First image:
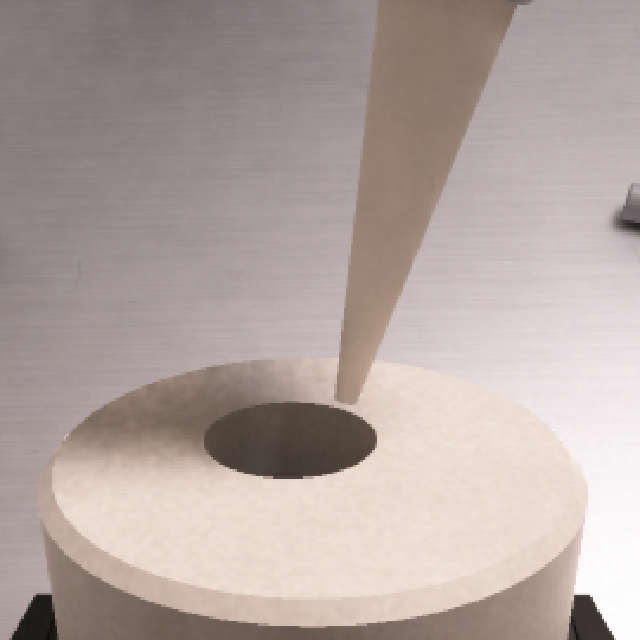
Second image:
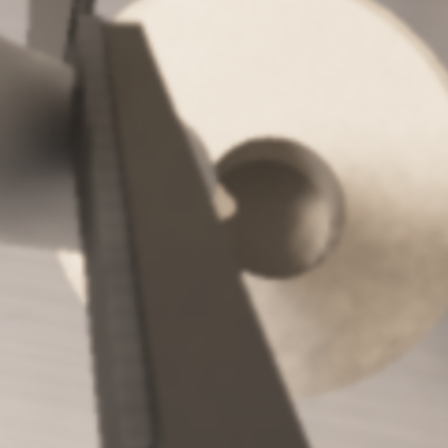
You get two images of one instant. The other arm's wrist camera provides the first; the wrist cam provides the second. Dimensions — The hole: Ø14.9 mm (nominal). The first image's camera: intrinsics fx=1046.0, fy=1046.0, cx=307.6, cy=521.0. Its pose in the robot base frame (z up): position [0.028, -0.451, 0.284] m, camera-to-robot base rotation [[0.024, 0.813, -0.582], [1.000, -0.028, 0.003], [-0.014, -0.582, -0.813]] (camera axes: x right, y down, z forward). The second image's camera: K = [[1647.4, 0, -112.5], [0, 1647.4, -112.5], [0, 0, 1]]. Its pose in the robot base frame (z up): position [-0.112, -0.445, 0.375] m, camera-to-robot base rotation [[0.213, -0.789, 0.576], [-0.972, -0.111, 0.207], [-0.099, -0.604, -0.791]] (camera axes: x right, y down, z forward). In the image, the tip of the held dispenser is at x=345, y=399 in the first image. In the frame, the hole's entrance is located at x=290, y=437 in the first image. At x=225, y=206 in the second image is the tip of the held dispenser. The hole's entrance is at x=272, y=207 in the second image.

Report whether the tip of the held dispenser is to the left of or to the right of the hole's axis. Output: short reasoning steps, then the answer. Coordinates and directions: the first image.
Leading end at x=345, y=399, hole at x=290, y=437
Gap along the axis ≈ 3.1 mm
Pushed straight in, it lands at x=345, y=432
Its miss has a component of 55.0 px to the right
Scale that way ≈ 11.58 px/mm
Offset = 55.0 / 11.58 = 4.7 mm
So: Right
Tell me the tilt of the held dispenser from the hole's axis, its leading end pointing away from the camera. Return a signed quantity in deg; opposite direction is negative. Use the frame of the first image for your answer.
-2
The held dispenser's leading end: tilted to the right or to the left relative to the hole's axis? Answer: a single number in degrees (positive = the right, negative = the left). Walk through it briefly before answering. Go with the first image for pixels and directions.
Leading end at x=345, y=399
20 mm back along its center line: x=405, y=160
If it were straight, that would be at x=349, y=156
The difference has a component of 56.5 px to the right
At about 13.21 px/mm, that's 56.5 / 13.21 = 4.3 mm
Its tail end leans asin(4.3 / 20) = 12° that way, so its leading end points to the left
So: -12
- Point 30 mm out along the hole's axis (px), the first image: x=285, y=58
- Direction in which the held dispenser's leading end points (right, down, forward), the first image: [-0.21, 0.85, 0.48]
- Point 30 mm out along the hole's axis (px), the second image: x=281, y=188
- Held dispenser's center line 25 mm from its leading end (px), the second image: x=163, y=189
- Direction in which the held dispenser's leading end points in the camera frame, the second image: [0.40, 0.23, 0.89]
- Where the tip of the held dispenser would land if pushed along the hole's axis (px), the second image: x=225, y=208
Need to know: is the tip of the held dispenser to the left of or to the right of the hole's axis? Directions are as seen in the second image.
Left
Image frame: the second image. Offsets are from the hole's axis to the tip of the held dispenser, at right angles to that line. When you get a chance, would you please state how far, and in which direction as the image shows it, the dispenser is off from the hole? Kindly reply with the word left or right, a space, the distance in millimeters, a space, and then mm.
left 4.8 mm
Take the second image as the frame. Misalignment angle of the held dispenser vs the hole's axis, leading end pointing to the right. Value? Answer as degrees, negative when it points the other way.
12
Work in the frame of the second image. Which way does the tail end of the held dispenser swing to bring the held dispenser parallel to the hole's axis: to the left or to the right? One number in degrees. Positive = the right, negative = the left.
12
